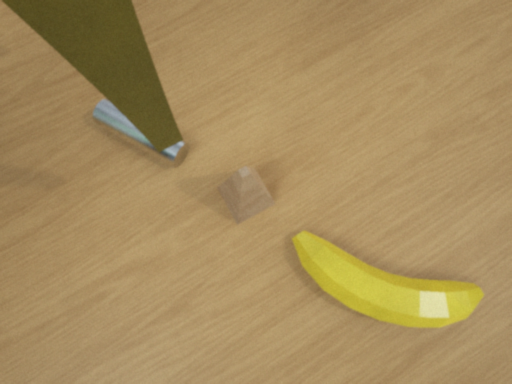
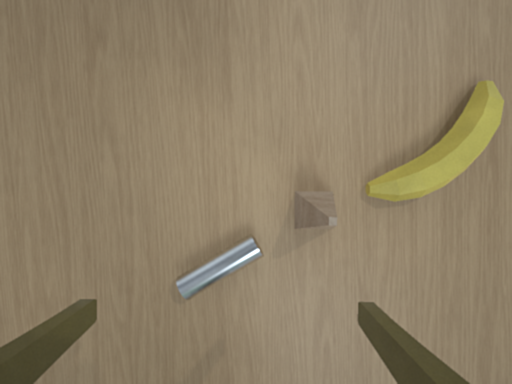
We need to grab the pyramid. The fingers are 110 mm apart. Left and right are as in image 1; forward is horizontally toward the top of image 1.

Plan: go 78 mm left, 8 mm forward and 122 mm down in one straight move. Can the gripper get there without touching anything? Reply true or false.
true
